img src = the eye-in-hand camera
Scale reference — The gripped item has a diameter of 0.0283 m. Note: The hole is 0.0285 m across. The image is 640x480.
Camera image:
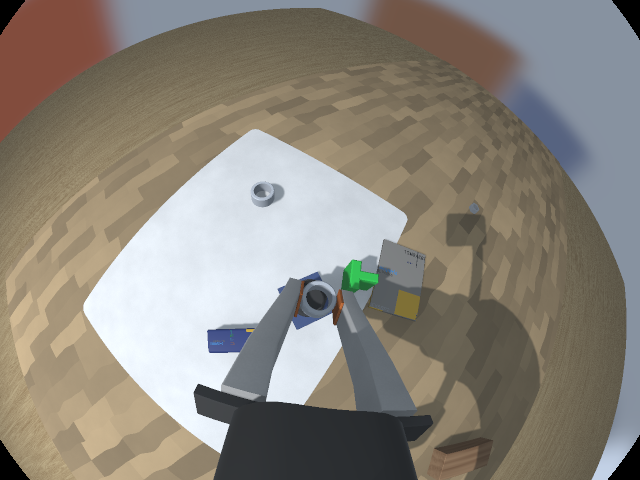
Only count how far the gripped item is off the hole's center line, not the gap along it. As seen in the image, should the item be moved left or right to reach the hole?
Left

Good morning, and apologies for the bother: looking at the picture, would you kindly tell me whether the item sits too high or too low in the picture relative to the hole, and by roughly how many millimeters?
Too low, by 9 mm

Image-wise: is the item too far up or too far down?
Too far down
